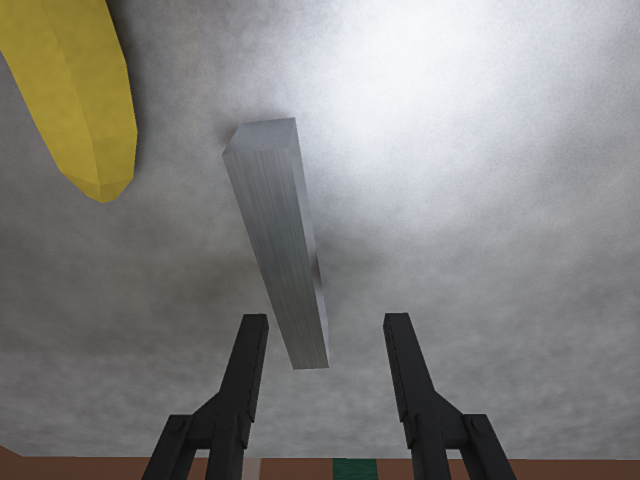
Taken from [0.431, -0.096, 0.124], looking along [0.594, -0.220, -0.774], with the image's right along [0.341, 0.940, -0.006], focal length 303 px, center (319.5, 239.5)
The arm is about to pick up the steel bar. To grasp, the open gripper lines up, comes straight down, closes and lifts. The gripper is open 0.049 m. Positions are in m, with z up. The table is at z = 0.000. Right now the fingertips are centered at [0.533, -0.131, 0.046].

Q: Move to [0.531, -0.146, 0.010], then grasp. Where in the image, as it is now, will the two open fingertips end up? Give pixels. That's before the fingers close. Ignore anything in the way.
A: [249, 266] and [343, 265]

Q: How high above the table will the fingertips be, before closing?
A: 0.010 m

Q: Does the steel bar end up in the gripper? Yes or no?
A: Yes

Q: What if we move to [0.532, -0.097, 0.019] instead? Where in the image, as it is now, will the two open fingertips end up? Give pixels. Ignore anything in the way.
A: [339, 256] and [444, 255]

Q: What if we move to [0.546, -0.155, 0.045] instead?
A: [232, 344] and [336, 343]

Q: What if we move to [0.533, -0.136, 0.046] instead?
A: [256, 323] and [371, 322]
